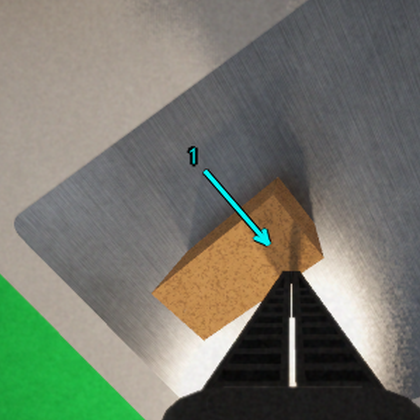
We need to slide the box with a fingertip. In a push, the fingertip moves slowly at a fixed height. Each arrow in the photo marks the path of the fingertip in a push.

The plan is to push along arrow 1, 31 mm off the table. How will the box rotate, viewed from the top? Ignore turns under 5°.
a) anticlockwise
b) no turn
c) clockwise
c
